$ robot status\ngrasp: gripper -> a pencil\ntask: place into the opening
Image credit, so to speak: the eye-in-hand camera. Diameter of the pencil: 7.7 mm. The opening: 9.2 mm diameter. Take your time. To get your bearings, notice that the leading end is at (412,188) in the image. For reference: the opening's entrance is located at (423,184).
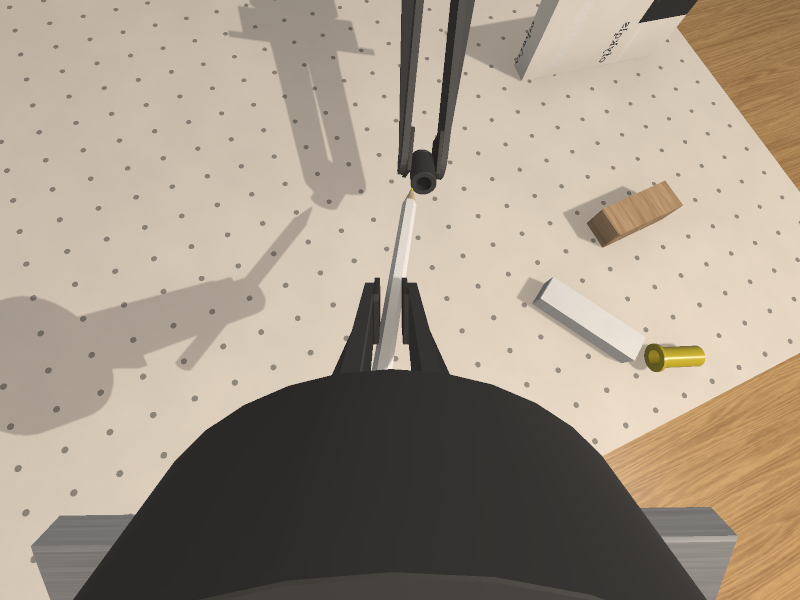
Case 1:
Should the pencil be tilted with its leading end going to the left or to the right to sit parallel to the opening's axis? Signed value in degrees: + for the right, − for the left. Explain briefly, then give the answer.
Leading end at (412,188)
50 mm back along its center line: (402,248)
If it were straight, that would be at (416,248)
The difference has a component of 14.3 px to the left
At about 2.04 px/mm, that's 14.3 / 2.04 = 7.0 mm
Its rear end leans asin(7.0 / 50) = 8° that way, so its leading end points to the right
=> -8

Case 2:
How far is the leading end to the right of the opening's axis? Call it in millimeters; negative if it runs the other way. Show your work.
Leading end at (412,188), opening at (423,184)
Gap along the axis ≈ 4.5 mm
Pushed straight in, it lands at (411,183)
Its miss has a component of 11.9 px to the left
Scale that way ≈ 1.74 px/mm
Offset = 11.9 / 1.74 = 6.8 mm
=> -6.8
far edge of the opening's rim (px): (424,190)
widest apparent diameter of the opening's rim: 16 px
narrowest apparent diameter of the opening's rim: 14 px
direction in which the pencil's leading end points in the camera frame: [0.12, -0.77, 0.63]
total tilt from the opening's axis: 8°
